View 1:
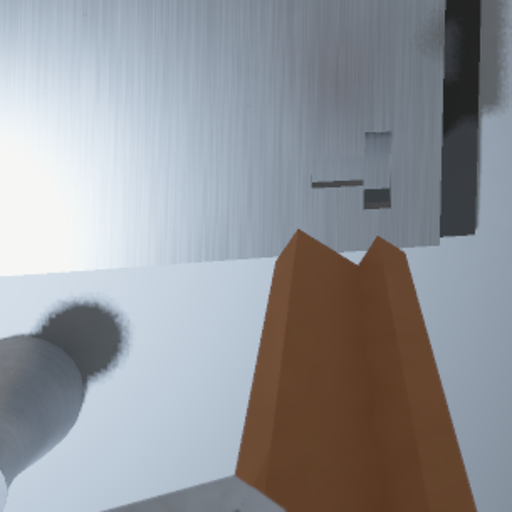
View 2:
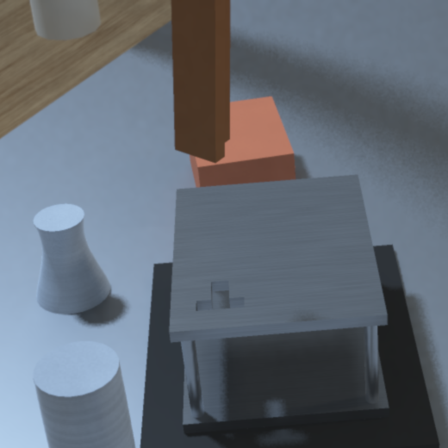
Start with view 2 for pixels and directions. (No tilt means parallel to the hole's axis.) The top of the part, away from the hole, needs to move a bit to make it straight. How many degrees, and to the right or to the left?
5° to the left
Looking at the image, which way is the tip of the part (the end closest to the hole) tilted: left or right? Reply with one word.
left
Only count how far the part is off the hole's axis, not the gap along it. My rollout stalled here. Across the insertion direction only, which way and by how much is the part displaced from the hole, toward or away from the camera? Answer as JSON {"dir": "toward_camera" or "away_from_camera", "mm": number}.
{"dir": "away_from_camera", "mm": 4.6}
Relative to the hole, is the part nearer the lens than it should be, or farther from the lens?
Farther
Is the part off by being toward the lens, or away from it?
Away from the lens, 4.6 mm.
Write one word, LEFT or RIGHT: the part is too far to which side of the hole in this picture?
RIGHT
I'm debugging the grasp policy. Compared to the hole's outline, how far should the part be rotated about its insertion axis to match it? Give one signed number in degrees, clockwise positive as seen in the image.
-34°
